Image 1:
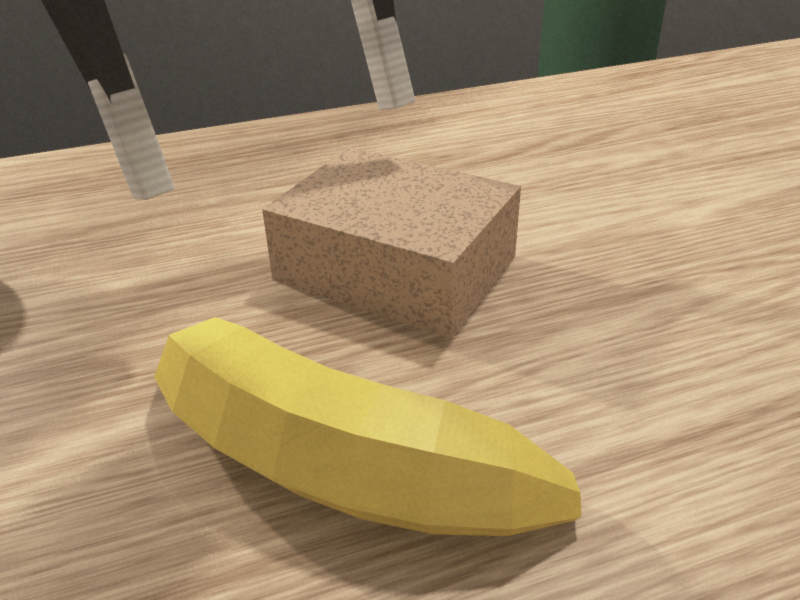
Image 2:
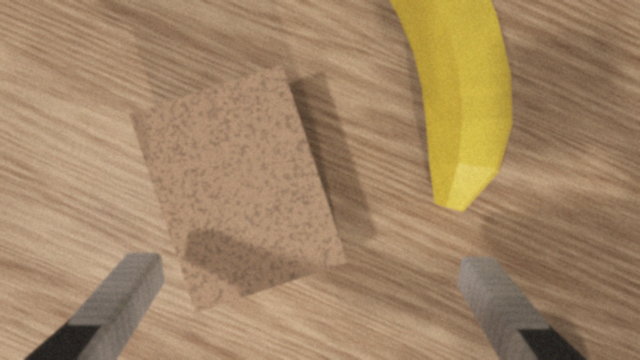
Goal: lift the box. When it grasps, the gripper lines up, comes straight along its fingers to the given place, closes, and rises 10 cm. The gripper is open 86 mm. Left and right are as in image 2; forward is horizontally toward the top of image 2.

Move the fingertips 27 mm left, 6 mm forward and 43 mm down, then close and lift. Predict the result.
It's held firmly, and lifts cleanly.

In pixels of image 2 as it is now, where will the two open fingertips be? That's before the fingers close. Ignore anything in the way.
(138, 227) and (353, 230)

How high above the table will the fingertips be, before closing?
7 mm
